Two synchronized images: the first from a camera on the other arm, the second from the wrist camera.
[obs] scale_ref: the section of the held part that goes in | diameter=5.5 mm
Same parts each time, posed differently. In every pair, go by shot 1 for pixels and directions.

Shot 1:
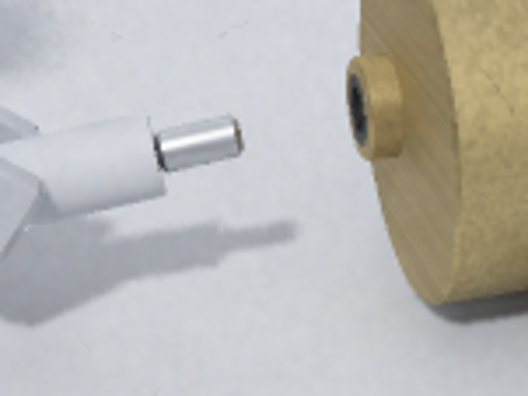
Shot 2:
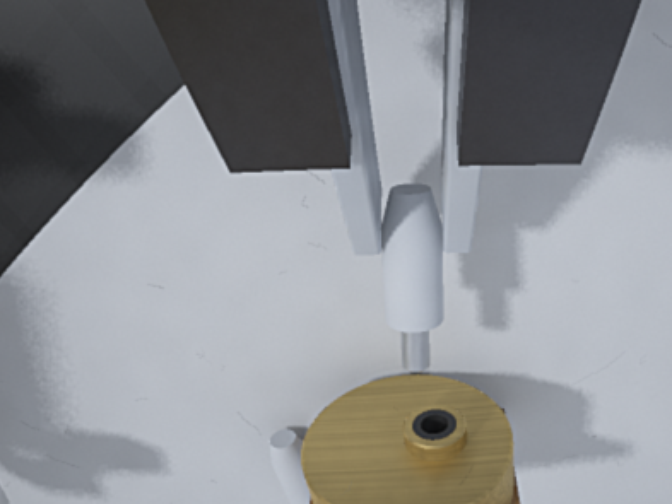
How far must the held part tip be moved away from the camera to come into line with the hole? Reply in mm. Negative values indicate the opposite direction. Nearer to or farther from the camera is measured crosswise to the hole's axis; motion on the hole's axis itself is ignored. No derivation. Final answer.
+2

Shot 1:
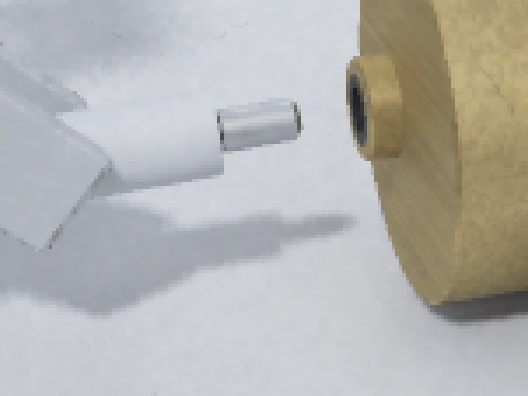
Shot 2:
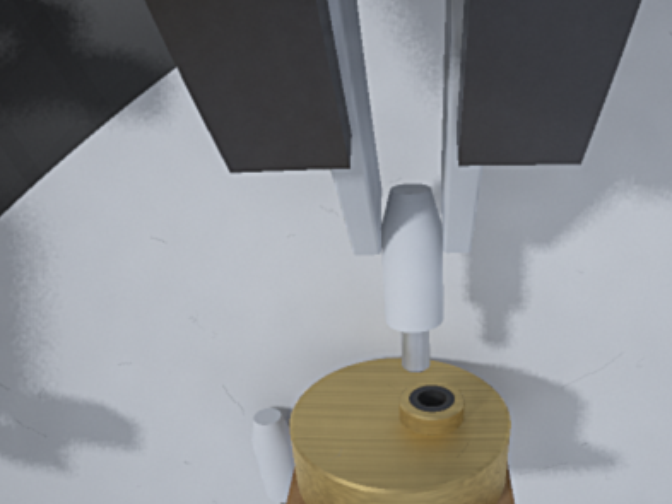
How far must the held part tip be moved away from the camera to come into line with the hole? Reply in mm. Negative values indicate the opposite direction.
+4

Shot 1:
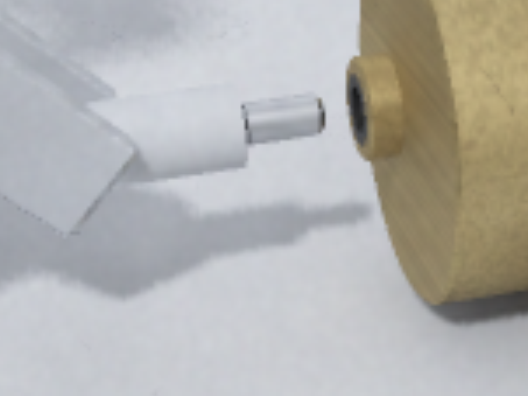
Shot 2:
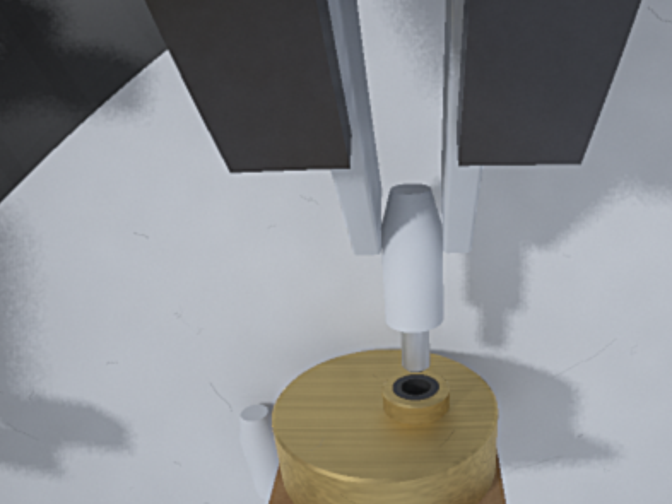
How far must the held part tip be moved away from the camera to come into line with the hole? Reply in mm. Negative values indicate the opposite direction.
0

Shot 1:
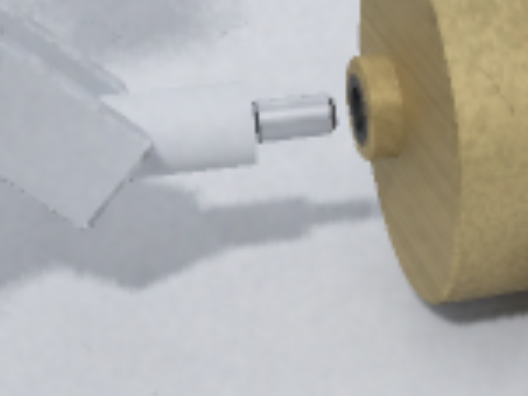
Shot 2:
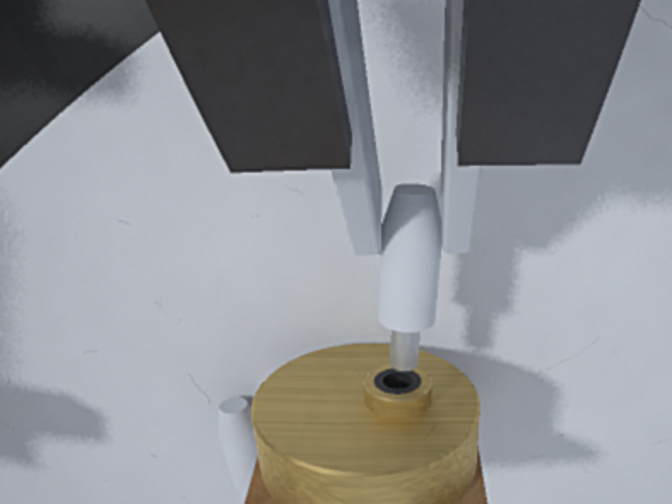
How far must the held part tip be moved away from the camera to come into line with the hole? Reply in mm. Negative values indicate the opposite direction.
-1
